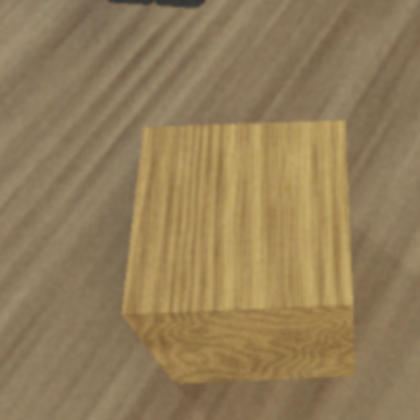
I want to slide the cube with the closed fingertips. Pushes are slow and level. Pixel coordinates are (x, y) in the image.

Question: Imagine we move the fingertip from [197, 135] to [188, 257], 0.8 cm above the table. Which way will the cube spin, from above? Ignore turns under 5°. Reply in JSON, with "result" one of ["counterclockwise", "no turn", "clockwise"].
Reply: {"result": "counterclockwise"}
